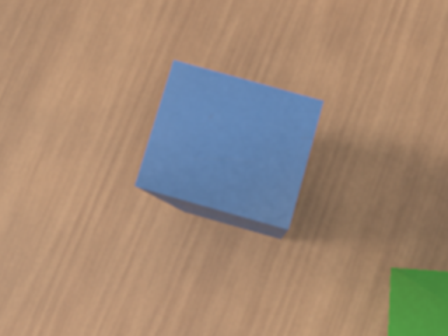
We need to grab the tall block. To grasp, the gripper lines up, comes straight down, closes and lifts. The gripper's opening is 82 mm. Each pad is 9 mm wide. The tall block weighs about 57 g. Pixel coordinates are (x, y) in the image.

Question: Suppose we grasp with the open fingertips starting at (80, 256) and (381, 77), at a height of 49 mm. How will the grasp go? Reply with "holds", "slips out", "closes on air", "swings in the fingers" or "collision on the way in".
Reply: holds
